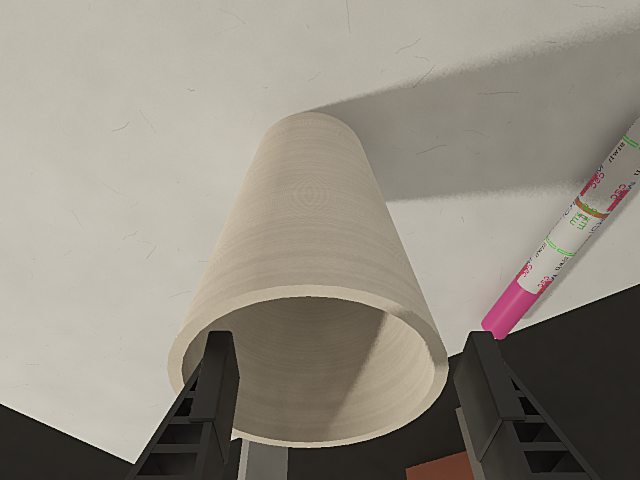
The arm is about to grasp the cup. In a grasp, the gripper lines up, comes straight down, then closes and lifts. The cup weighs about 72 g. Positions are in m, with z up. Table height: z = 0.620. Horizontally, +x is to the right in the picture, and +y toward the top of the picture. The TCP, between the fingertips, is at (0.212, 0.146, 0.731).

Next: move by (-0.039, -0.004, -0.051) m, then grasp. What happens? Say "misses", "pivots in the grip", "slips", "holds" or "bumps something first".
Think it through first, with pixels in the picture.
Open fingertips: (147, 242) and (310, 242)
Their height above the table: 0.059 m
Way in: clear.
The fingers overlap it by 0.056 m from their tips.
Width at the pads: 0.008 m
Once gripped, the pads press on it about 15° from head-on.
Weight: about 72 g
Center of mass: (309, 239), 0.031 m horizontally from the middle of where it's gripped
The pads can hold that.
Answer: holds

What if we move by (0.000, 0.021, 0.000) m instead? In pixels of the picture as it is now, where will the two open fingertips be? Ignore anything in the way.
(225, 299) and (478, 300)

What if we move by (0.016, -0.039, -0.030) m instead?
(303, 351) and (459, 351)

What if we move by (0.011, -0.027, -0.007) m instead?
(286, 388) and (471, 388)

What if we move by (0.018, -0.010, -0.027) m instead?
(306, 304) and (485, 304)
